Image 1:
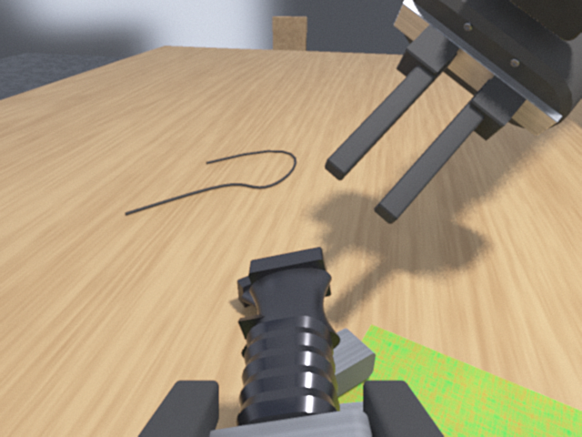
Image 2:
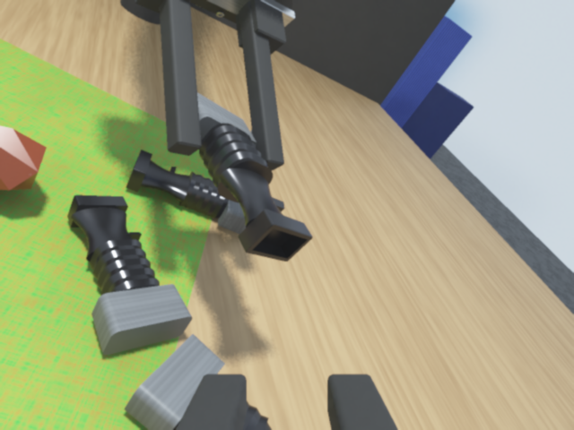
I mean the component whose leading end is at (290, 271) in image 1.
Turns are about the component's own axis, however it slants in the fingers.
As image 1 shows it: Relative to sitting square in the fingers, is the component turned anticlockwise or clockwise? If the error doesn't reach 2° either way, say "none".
Anticlockwise

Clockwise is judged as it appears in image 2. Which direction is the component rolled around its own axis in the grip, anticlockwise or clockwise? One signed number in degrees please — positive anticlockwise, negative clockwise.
-13.4

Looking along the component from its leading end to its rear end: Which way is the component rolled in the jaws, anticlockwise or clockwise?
Clockwise

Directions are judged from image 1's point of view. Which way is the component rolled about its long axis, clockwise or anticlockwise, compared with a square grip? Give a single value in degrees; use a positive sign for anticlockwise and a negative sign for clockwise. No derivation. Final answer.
13.4

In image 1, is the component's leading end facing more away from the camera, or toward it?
Away
